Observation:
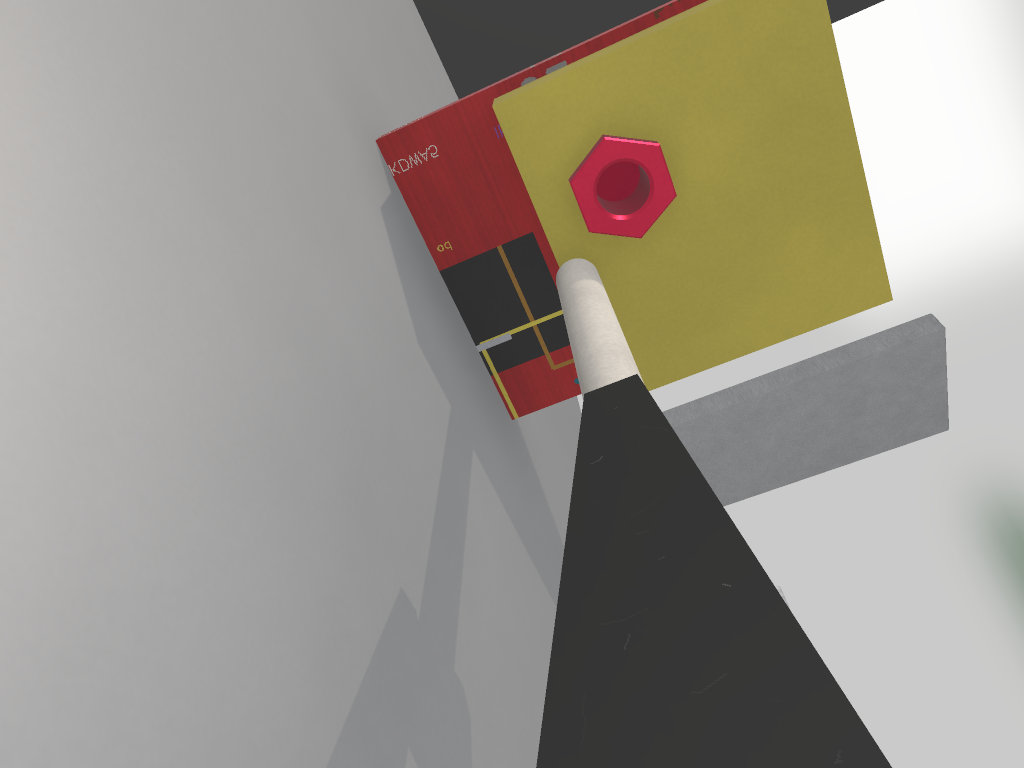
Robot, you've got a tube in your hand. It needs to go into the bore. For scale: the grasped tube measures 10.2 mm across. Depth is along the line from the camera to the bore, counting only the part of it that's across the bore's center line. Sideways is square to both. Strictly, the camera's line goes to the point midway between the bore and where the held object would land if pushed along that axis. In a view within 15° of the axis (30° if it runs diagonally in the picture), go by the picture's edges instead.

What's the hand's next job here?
Shift the tube 17.5 mm right and 15.1 mm towards the camera. Then slide it straight in.
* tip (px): (577, 279)
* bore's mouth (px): (623, 189)
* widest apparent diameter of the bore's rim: 56 px
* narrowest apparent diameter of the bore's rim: 52 px
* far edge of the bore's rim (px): (633, 214)
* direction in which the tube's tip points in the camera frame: [-0.02, -0.43, 0.90]
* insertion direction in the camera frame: [0.00, -0.43, 0.90]
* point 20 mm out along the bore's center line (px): (636, 209)
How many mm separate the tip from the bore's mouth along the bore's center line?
Can't tell exactly when looking along the axis: probably 0 to 16 mm. A side view would settle it.
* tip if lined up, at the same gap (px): (623, 189)
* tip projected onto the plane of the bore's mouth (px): (577, 278)
